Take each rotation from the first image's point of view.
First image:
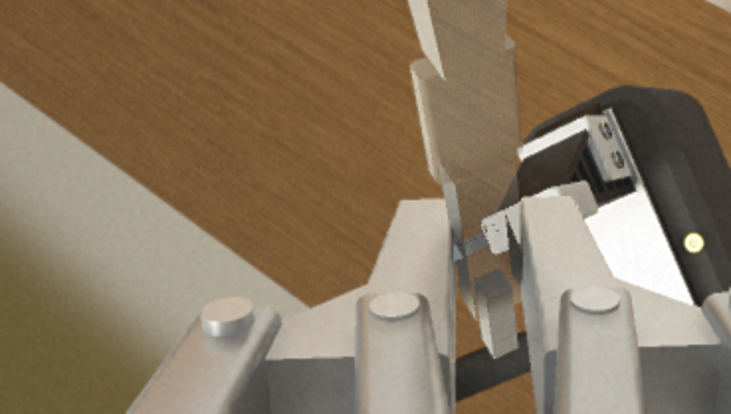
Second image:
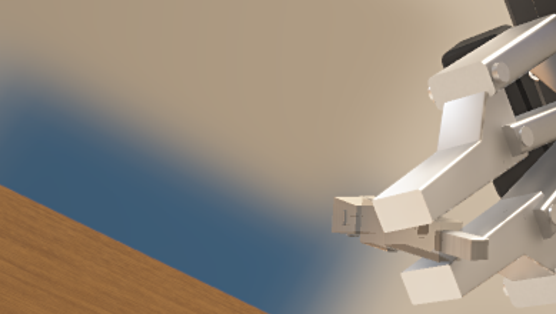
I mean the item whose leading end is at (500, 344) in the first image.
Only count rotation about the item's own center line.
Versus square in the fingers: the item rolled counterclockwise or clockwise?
Counterclockwise

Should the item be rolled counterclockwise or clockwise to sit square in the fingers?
Clockwise
